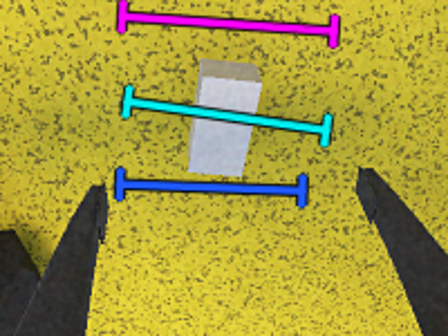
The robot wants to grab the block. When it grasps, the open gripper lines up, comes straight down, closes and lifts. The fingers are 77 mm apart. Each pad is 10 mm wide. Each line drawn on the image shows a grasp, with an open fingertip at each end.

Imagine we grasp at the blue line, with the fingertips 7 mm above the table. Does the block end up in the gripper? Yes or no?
No
